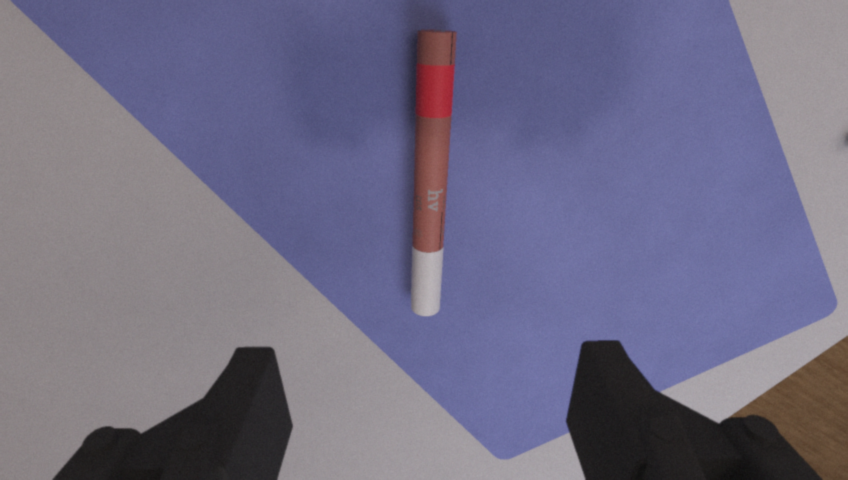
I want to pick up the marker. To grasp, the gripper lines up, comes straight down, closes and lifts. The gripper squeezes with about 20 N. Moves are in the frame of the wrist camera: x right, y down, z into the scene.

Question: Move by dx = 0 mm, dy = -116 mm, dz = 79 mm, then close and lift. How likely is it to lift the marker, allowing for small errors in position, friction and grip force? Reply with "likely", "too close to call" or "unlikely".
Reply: too close to call

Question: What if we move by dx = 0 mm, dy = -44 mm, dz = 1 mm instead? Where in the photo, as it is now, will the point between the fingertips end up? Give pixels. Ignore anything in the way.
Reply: (428, 185)

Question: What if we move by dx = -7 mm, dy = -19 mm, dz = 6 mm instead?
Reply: (397, 297)

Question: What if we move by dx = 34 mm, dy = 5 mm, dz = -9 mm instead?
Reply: (599, 426)

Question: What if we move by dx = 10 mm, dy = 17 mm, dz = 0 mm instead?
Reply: (472, 462)

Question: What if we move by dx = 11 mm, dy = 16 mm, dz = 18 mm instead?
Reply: (468, 425)

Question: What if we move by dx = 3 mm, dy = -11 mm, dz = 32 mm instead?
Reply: (437, 311)

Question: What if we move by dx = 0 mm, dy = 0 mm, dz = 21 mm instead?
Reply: (427, 360)
